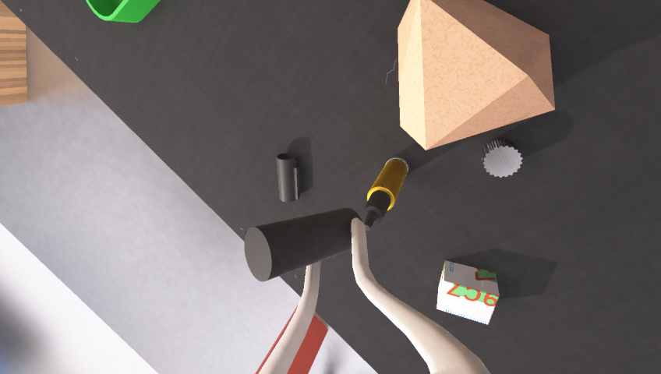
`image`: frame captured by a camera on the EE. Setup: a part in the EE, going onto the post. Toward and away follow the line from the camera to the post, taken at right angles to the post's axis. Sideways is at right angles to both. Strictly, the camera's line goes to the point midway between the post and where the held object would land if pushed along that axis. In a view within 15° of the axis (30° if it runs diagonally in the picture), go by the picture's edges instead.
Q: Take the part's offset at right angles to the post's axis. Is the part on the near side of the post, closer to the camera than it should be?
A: Yes
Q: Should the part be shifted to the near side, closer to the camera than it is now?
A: No
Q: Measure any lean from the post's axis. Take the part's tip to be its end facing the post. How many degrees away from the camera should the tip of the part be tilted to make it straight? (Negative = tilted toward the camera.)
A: -4.0°
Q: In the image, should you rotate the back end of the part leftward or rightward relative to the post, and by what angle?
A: Rightward, 28.3°
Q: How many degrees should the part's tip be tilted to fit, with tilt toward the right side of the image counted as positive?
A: -28.3°
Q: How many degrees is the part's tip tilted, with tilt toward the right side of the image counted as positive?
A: 28.3°
